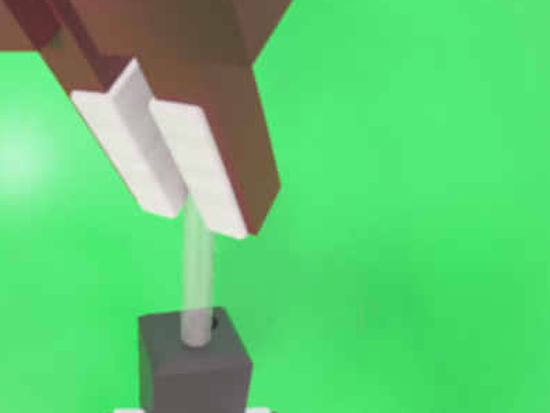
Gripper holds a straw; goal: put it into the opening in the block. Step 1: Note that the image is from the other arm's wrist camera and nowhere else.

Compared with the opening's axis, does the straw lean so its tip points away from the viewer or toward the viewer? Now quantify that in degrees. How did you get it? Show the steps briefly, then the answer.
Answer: If it were straight, the straw would be seen about 52° from end-on
It's seen about 50° from end-on
Its tail end leans 52 - 50 = 2° toward the viewer, so its tip points away from the viewer
Answer: 2° away
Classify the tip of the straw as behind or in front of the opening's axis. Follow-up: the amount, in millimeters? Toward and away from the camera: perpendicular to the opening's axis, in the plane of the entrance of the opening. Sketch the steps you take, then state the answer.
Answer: Tip at [195, 337], opening at [203, 321]
Gap along the axis ≈ 1.2 mm
Pushed straight in, it lands at [195, 340]
Its miss has a component of 19.3 px toward the viewer
Scale that way ≈ 2.46 px/mm
Offset = 19.3 / 2.46 = 7.8 mm
Answer: 7.8 mm in front
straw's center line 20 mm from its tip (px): [198, 265]
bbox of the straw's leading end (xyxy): [181, 328, 209, 346]
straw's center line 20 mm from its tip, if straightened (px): [200, 264]
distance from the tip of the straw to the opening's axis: 8.0 mm
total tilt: 2°
